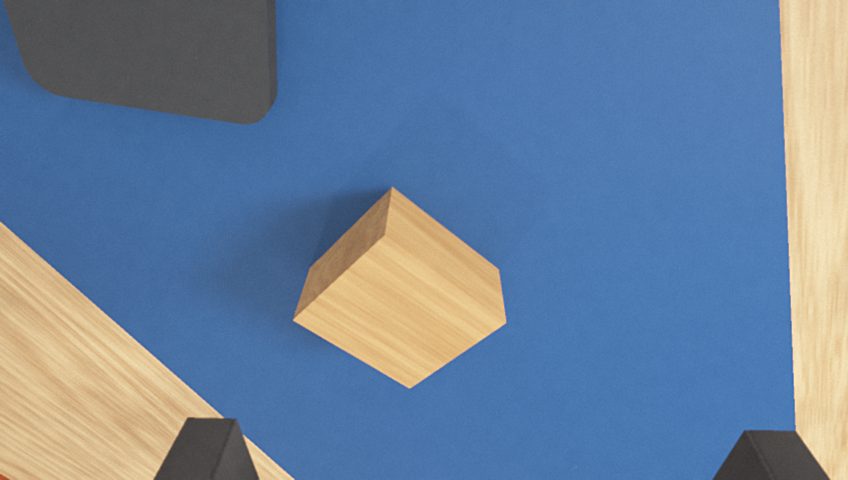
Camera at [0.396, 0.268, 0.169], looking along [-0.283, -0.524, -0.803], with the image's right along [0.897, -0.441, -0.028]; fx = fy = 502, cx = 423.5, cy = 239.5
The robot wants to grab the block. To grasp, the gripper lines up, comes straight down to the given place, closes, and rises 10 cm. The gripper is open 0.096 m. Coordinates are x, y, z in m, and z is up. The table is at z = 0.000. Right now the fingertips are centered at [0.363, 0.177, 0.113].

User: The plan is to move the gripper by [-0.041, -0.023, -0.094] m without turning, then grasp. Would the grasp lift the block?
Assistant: Yes
